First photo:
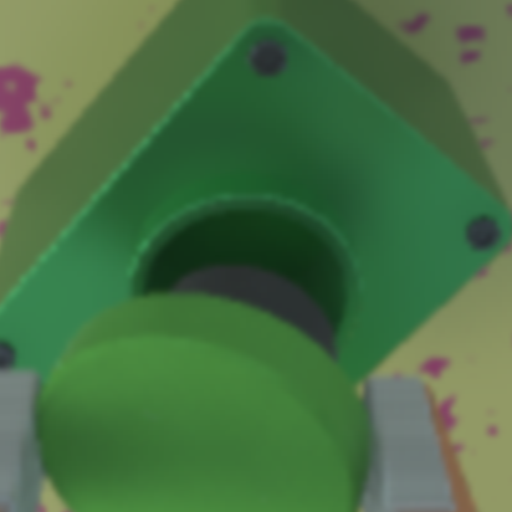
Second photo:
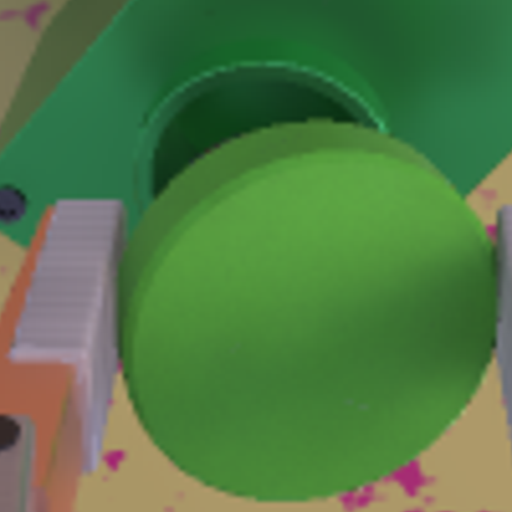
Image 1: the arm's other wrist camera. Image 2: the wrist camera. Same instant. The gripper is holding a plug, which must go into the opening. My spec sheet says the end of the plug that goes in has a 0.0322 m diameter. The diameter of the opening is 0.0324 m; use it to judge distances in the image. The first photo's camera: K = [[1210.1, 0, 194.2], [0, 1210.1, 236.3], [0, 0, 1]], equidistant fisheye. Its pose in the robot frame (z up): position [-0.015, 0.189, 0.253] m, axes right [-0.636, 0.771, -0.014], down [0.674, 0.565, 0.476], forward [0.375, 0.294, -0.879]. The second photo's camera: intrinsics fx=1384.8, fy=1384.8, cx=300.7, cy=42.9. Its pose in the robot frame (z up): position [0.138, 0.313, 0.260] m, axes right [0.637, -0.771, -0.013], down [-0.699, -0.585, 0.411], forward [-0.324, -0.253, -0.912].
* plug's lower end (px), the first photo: (246, 342)
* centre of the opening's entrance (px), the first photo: (244, 300)
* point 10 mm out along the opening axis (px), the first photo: (246, 335)
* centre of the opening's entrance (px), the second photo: (264, 182)
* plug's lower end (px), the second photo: (261, 226)
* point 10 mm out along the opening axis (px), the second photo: (262, 219)
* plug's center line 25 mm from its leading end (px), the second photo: (311, 318)
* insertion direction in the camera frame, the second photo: [0.01, -0.41, 0.91]
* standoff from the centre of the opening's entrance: 1.2 cm
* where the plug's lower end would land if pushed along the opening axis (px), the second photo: (264, 181)
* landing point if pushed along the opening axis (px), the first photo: (244, 300)
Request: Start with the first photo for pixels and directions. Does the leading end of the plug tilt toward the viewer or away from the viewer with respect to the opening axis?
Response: toward
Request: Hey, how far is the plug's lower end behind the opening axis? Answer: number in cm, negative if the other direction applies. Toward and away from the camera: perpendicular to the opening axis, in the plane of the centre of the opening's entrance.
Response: 0.0
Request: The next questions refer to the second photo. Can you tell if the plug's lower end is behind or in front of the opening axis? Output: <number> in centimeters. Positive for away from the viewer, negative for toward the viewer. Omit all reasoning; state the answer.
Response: 0.0
